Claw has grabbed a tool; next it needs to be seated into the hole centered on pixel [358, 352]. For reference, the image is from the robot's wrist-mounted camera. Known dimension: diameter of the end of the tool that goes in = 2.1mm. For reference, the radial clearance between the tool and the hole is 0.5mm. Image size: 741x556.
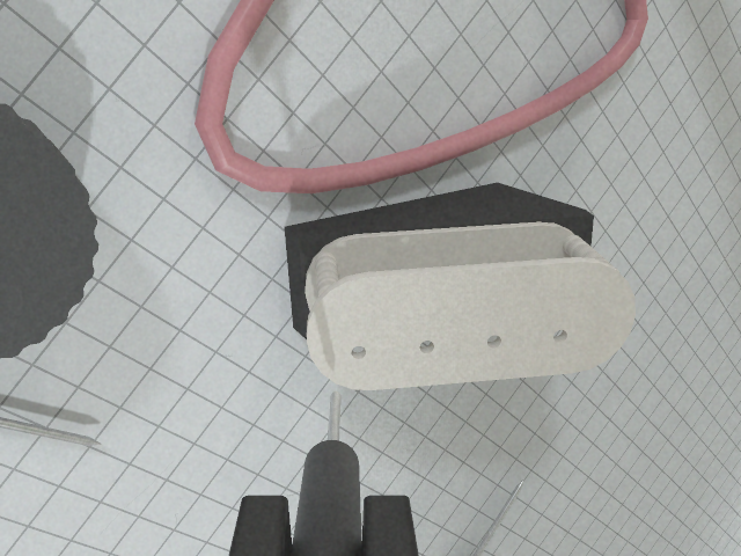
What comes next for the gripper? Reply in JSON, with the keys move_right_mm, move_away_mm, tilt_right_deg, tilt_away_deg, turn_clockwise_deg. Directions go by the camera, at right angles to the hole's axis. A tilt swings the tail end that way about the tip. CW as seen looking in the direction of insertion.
{"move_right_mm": 5.9, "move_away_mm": -6.4, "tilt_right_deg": 2, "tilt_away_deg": 14, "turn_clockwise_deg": 0}
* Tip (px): [336, 391]
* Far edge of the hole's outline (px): [359, 358]
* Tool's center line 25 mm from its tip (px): [333, 436]
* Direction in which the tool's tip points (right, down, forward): [-0.03, -0.15, 0.99]
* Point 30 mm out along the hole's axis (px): [372, 434]
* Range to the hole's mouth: 14.8 cm
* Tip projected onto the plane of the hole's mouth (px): [335, 381]
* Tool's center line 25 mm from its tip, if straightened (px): [343, 465]
